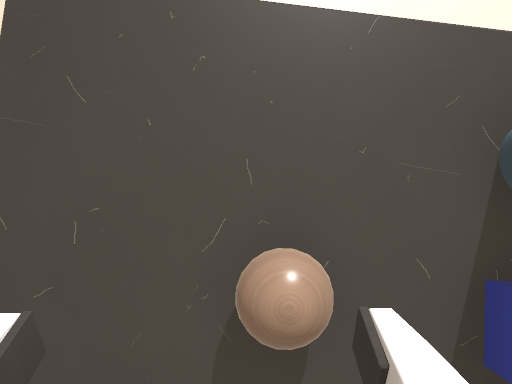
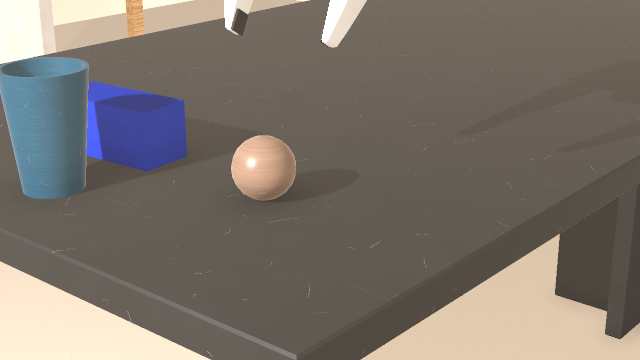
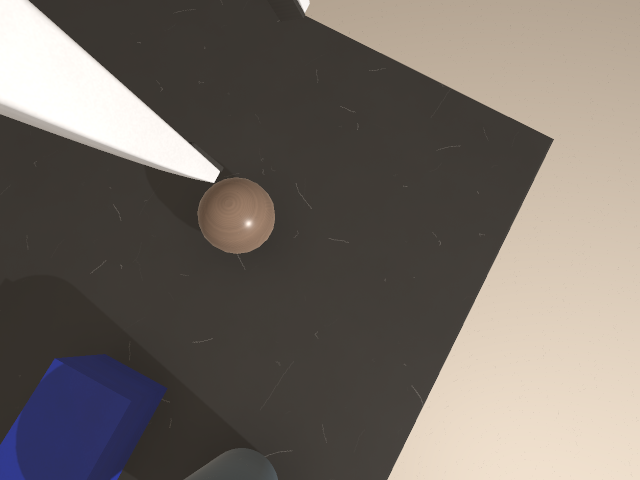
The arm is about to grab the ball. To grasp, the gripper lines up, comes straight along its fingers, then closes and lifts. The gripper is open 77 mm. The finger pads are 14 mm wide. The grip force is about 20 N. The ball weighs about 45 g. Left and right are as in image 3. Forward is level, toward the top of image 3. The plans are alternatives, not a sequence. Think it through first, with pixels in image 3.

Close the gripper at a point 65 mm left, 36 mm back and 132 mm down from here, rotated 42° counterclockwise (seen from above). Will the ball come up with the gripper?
Open fingertips: (179, 196) and (205, 292)
Their height above the table: 7 mm
Way in: clear.
Between the pads: nothing. They close 10 mm to the side of it.
Answer: No.

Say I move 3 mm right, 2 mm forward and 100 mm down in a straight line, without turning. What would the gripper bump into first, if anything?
Path of the gripper's tip: (254, 89) to (282, 178)
Height above the table: 139 mm to 39 mm
After 90 mm, a finger hits the ball at (246, 222).
Answer: The ball

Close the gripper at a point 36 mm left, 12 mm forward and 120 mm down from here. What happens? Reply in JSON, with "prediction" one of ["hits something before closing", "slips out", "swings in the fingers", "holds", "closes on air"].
Open fingertips: (208, 222) and (255, 132)
Their height above the table: 19 mm
Way in: a finger hits the ball at (198, 214).
Answer: {"prediction": "hits something before closing"}

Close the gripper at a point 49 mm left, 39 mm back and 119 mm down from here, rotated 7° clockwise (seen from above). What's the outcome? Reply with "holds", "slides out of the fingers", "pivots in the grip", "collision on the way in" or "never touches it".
Open fingertips: (178, 290) and (239, 197)
Their height above the table: 19 mm
Way in: a finger hits the ball at (226, 181).
Answer: collision on the way in

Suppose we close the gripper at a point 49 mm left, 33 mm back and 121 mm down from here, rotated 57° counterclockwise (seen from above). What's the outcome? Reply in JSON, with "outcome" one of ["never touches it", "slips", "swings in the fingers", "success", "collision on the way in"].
Open fingertips: (184, 193) and (239, 280)
Their height above the table: 18 mm
Way in: clear.
The fingers overlap it by 15 mm from their tips.
They meet a corner or a slope.
That's too steep for friction to hold.
Answer: {"outcome": "slips"}

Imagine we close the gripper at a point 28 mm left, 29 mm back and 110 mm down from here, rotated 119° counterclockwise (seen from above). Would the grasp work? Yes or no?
Open fingertips: (181, 231) and (293, 219)
Their height above the table: 29 mm
Way in: clear.
The fingers overlap it by 20 mm from their tips.
Width at the pads: 49 mm
Once gripped, the pads press on it about 15° from head-on.
Weight: about 45 g
Center of mass: (237, 215)
The pads can hold that.
Answer: Yes
